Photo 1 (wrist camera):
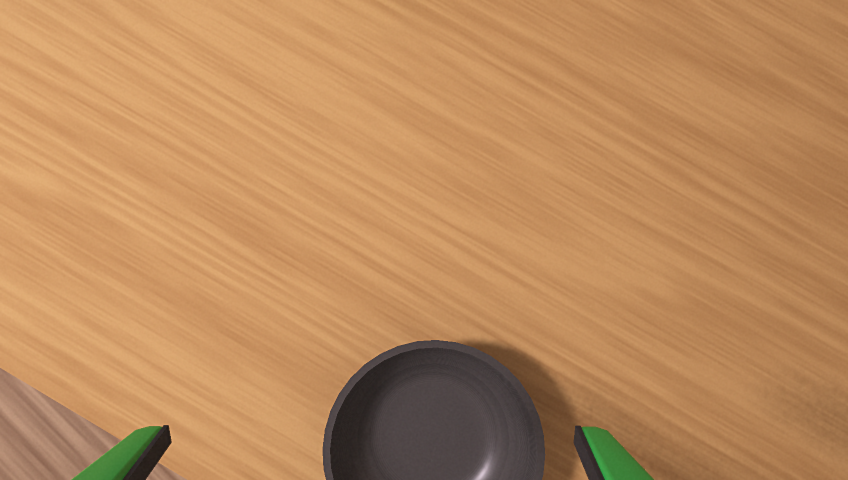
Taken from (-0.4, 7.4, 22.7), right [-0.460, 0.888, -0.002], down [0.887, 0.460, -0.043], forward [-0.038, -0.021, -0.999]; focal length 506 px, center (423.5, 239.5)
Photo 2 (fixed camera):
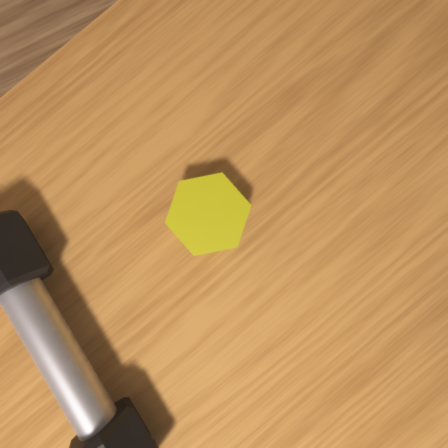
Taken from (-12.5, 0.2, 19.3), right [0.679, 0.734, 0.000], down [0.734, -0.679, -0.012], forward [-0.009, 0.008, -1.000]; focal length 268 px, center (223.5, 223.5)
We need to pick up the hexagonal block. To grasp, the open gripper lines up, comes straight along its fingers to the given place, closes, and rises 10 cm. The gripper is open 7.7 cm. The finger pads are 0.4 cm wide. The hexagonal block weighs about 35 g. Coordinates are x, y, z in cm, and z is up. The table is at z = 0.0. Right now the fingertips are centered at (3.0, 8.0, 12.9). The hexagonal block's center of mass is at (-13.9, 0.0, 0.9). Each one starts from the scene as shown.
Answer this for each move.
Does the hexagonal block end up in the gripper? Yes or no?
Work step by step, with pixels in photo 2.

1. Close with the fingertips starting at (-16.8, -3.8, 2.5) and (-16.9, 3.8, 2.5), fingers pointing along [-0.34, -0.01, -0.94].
Open fingertips: (130, 222) and (219, 137)
Their height above the table: 2.5 cm
Way in: clear.
Between the pads: nothing. They close 1.7 cm to the side of it.
Answer: No

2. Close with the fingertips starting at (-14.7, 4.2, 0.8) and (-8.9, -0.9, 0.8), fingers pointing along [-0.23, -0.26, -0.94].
Open fingertips: (245, 165) and (248, 276)
Their height above the table: 0.8 cm
Way in: clear.
The fingers overlap it by 1.0 cm from their tips.
They only catch its edge, so the first finger pushes it aside.
Answer: No

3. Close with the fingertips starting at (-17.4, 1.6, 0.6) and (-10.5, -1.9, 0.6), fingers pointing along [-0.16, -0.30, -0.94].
Open fingertips: (191, 163) and (221, 269)
Their height above the table: 0.6 cm
Way in: clear.
The fingers overlap it by 1.4 cm from their tips.
Width at the pads: 4.9 cm
Once gripped, the pads press on it about 5° from head-on.
Weight: about 35 g
Center of mass: (208, 214)
The pads can hold that.
Answer: Yes
